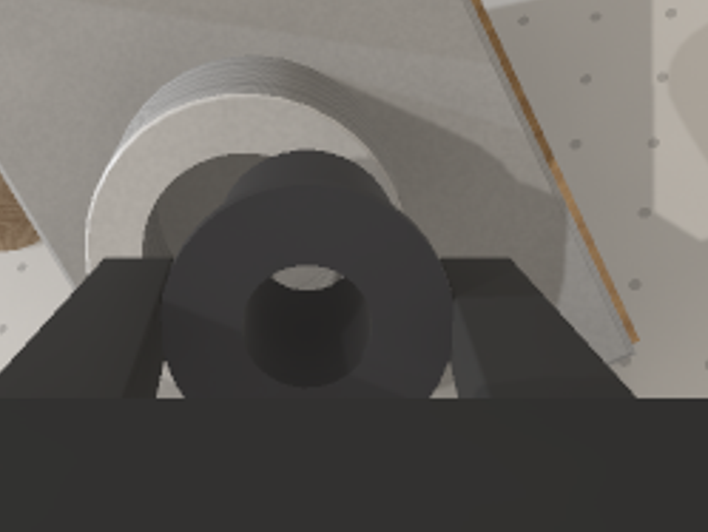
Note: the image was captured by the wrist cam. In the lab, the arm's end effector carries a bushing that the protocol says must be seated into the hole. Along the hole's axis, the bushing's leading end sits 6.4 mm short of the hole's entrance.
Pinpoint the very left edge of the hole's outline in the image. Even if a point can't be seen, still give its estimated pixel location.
(142, 247)
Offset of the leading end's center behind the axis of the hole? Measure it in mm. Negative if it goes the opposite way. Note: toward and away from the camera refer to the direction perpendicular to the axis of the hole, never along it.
-4.4
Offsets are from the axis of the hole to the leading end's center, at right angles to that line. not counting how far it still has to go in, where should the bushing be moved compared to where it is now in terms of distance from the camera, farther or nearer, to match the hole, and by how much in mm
farther, 4.4 mm
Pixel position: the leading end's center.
(307, 238)
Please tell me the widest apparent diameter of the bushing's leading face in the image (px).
182
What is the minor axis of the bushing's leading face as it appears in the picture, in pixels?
173
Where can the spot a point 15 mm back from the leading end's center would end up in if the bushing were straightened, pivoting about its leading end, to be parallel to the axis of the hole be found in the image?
(307, 285)
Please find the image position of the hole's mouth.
(246, 254)
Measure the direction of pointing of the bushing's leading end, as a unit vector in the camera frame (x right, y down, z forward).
[0.00, -0.35, 0.94]
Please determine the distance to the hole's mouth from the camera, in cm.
15.7 cm
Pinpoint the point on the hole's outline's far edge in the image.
(240, 350)
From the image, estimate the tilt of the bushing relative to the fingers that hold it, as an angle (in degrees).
0
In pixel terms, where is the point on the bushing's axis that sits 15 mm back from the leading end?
(307, 285)
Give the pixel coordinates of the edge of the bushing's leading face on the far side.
(300, 323)
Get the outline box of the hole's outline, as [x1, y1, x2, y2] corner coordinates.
[143, 153, 349, 350]
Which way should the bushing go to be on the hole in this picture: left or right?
left
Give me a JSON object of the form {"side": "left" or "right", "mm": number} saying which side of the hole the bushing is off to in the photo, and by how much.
{"side": "right", "mm": 6.6}
